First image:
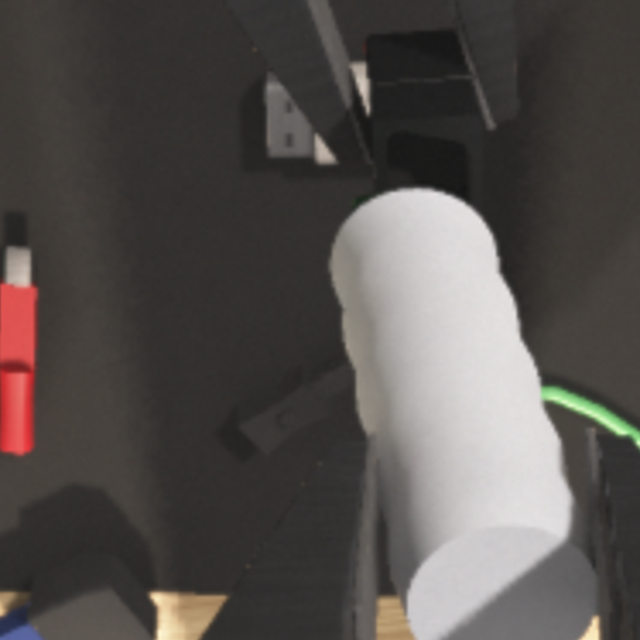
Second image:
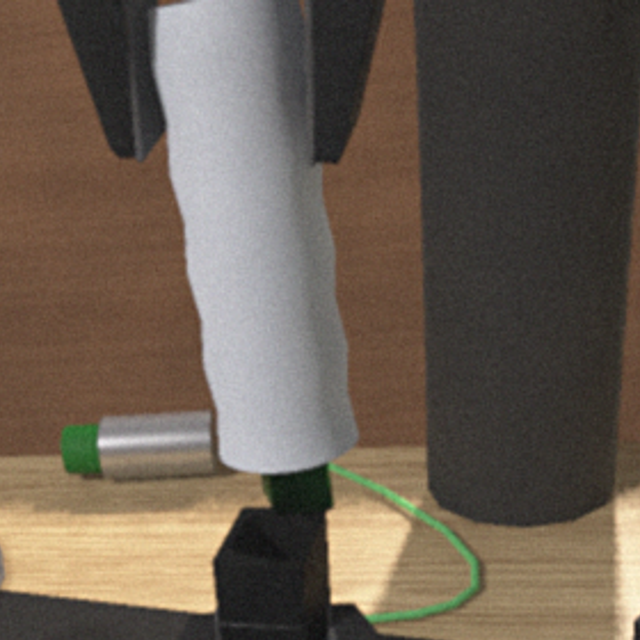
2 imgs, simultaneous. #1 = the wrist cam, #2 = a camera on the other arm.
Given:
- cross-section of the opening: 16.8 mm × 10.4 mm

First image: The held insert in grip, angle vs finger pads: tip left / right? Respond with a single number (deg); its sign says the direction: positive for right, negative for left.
-9
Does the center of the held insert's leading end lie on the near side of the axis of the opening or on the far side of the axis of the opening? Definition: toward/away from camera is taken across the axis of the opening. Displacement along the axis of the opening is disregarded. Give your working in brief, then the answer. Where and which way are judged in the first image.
The first image: tip at (404, 227), opening at (429, 187)
The second image: tip at (296, 498), opening at (271, 534)
Let g be the gap along the axis, d the offset away from the first image's camera, and s the offset to the right in the first image
s ≈ -3.8 mm
In the first image it looks 4.6 mm out along the axis: 0.52 g + 0.85 d + 0.01 s = 4.6
In the second image it looks 5.1 mm out along the axis: 0.9 g + 0.42 d + 0.08 s = 5.1
Solving: g = 4.8 mm, d = 2.5 mm
Answer: Far side
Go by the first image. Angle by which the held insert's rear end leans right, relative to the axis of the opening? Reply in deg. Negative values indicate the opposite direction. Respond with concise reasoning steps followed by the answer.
Tip at (404, 227)
50 mm back along its center line: (471, 483)
If it were straight, that would be at (432, 487)
The difference has a component of 39.7 px right
At about 9.65 px/mm, that's 39.7 / 9.65 = 4.1 mm
Its rear end leans asin(4.1 / 50) = 5° that way, so its tip points left
Answer: 5
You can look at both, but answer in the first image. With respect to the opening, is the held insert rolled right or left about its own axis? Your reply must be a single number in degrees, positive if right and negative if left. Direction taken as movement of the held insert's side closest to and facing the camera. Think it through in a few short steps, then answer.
Across its tip, its midline runs from (375, 242) to (433, 213)
Matched to the opening, that would run from (372, 231) to (436, 224)
So it's rolled about 23° left
Answer: -23
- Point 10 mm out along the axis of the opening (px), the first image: (435, 230)
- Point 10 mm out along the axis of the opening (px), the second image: (266, 472)
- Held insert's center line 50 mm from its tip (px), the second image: (243, 146)
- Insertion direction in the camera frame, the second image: [0.09, 0.89, 0.45]
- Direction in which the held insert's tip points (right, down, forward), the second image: [0.17, 0.89, 0.43]
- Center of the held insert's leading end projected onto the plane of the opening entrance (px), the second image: (298, 527)
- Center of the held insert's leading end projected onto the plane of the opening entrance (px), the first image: (402, 207)
